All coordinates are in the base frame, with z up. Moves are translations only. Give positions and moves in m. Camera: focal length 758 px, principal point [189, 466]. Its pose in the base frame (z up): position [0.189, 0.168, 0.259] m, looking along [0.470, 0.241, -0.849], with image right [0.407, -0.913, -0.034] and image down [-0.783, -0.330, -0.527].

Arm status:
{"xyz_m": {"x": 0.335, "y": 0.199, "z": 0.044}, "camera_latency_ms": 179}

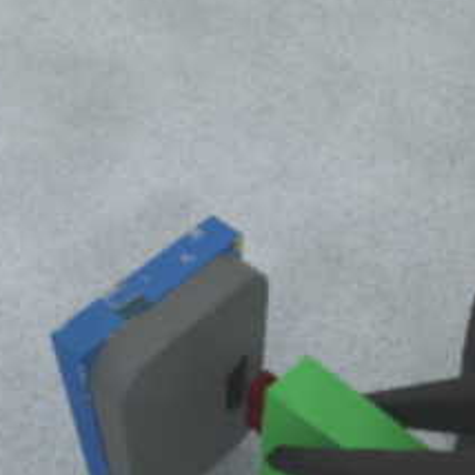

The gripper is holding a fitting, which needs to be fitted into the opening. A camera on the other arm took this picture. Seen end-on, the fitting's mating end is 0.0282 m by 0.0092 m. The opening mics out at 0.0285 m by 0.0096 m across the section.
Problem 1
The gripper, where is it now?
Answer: {"x": 0.335, "y": 0.199, "z": 0.044}

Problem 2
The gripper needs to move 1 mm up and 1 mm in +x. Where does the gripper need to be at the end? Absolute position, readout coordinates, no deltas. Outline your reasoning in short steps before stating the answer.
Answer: Now at {"x": 0.335, "y": 0.199, "z": 0.044}
Move by {"x": 0.001, "y": 0.000, "z": 0.001}
x: 0.335 + 0.001 = 0.336
y: 0.199 + 0.000 = 0.199
z: 0.044 + 0.001 = 0.045
=> {"x": 0.336, "y": 0.199, "z": 0.045}
